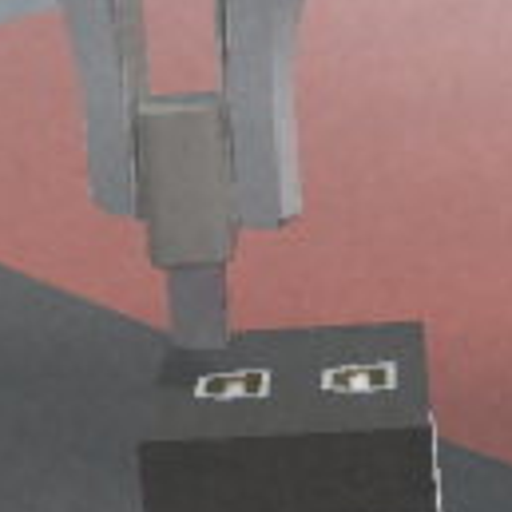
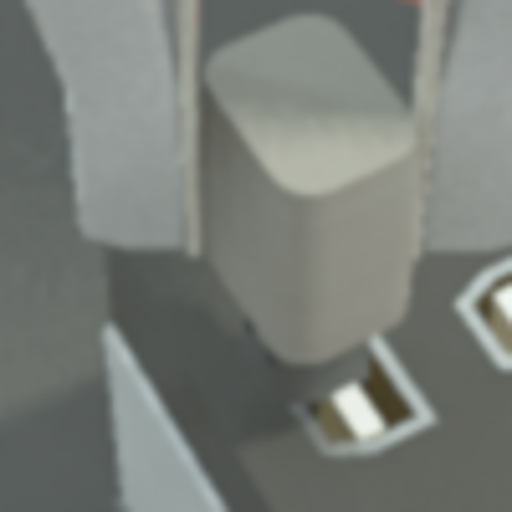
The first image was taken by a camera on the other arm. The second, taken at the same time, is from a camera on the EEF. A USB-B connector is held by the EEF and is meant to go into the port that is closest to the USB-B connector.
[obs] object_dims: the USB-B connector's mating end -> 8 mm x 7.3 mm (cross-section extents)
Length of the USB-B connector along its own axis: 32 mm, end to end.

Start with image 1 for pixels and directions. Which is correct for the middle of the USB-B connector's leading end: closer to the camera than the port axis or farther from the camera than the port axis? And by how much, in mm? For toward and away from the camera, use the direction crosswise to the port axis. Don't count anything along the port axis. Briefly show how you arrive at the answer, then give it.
Image 1: tip at (202, 340), port at (232, 385)
Image 2: tip at (301, 361), port at (352, 397)
Let g be the gap along the axis, d the offset away from image 1's camera, and s the offset to the right in image 1
s ≈ -3.5 mm
In image 1 it looks 6.2 mm out along the axis: 0.94 g + 0.33 d = 6.2
In image 2 it looks -4.2 mm across the axis (right is positive): -0.65 d + 0.76 s = -4.2
Solving: g = 5.8 mm, d = 2.4 mm
=> 2.4 mm farther

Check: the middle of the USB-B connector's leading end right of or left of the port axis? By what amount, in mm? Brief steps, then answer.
Tip at (202, 340), port at (232, 385)
Gap along the axis ≈ 5.7 mm
Pushed straight in, it lands at (206, 381)
Its miss has a component of 26.2 px left
Scale that way ≈ 7.52 px/mm
Offset = 26.2 / 7.52 = 3.5 mm
=> 3.5 mm left

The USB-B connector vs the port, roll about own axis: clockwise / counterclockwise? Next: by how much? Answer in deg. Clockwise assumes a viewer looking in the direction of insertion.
1° counterclockwise

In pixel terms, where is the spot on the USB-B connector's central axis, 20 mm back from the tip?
(188, 194)

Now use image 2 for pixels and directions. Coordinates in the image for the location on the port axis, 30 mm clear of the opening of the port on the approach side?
(371, 175)

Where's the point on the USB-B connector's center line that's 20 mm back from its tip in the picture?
(306, 210)

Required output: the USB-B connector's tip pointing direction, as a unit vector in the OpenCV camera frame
[0.00, 0.60, 0.80]

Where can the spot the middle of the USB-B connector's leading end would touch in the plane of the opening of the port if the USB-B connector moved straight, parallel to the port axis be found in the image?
(299, 398)
